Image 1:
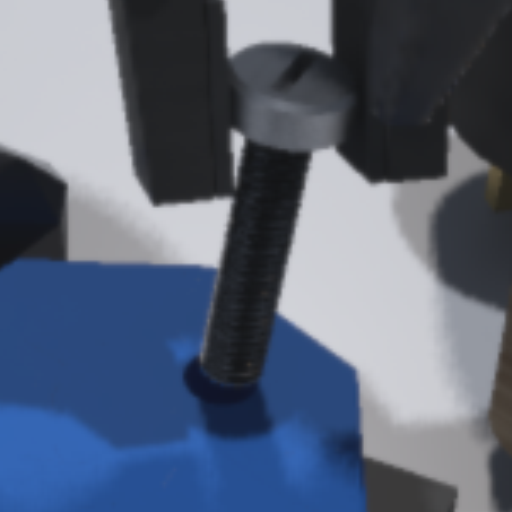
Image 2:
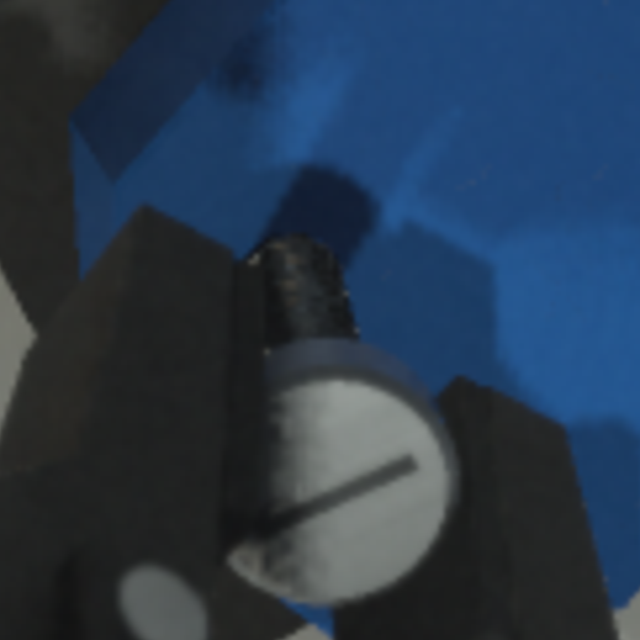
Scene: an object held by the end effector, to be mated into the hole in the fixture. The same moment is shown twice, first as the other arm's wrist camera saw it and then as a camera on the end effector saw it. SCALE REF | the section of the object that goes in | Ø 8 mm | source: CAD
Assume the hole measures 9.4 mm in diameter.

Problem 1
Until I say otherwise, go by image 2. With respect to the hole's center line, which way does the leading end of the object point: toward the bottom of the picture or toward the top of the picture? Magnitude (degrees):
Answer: up, 1 degree
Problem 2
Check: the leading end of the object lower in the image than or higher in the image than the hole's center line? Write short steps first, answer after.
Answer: Leading end at (294,280), hole at (288,288)
Gap along the axis ≈ 2.5 mm
Pushed straight in, it lands at (287,272)
Its miss has a component of 16.0 px toward the top of the picture
Scale that way ≈ 11.8 px/mm
Offset = 16.0 / 11.8 = 1.4 mm
Final answer: higher
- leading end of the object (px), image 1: (230,368)
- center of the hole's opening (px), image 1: (221,377)
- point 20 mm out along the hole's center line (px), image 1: (228,255)
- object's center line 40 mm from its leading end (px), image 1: (291,83)
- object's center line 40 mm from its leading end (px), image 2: (329,482)
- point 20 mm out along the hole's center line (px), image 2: (354,367)
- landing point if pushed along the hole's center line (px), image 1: (229,382)
